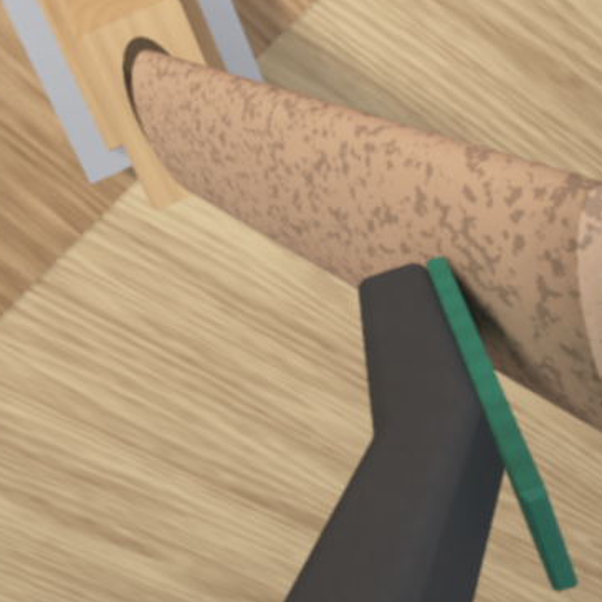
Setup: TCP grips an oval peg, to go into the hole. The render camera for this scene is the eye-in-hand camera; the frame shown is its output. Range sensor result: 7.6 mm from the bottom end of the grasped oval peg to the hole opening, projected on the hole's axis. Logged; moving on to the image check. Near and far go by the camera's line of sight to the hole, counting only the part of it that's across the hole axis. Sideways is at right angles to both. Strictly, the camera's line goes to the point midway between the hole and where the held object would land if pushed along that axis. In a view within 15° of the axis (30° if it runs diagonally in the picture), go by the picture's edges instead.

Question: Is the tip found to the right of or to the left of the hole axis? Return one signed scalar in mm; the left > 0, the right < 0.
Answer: 0

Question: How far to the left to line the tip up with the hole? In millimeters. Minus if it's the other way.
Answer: 0

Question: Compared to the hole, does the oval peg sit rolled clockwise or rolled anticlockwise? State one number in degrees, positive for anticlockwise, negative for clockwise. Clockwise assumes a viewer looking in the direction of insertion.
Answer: 0.1

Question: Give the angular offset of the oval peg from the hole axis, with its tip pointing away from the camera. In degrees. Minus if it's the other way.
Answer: 2.8
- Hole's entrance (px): (165,106)
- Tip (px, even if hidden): (171,121)
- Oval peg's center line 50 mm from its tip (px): (332,193)
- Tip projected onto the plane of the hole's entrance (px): (165,106)
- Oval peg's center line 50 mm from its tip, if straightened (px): (232,267)
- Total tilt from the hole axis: 18.5°
